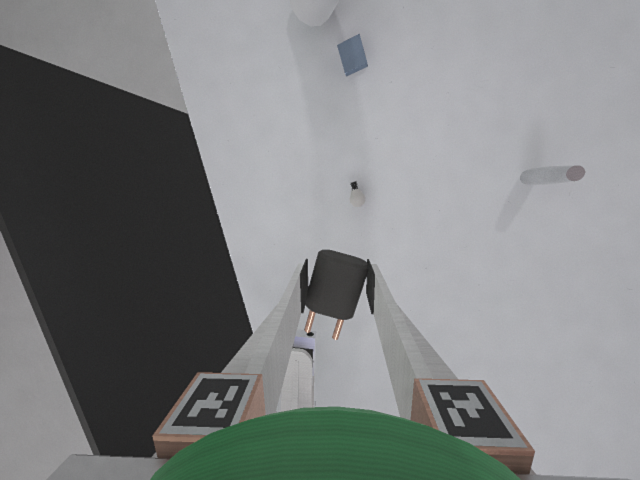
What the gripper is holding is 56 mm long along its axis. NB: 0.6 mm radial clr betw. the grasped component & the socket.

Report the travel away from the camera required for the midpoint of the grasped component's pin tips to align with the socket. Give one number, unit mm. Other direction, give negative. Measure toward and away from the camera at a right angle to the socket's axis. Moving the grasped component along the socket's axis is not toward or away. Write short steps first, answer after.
Tip at [321, 334], socket at [298, 333]
Gap along the axis ≈ 17.1 mm
Pushed straight in, it lands at [320, 356]
Its miss has a component of 23.7 px nearer to the camera
Scale that way ≈ 0.92 px/mm
Offset = 23.7 / 0.92 = 25.8 mm
=> +25.8

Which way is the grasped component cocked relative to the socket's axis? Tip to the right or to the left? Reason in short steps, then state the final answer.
Tip at [321, 334]
50 mm back along its center line: [341, 265]
If it were straight, that would be at [323, 263]
The difference has a component of 18.1 px to the right
At about 1.62 px/mm, that's 18.1 / 1.62 = 11.2 mm
Its rear end leans asin(11.2 / 50) = 13° that way, so its tip points to the left
=> Left

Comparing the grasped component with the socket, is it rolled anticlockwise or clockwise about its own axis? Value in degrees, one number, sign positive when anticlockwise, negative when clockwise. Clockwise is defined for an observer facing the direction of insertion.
+3
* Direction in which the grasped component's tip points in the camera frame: [-0.26, 0.94, 0.22]
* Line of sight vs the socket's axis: 55°
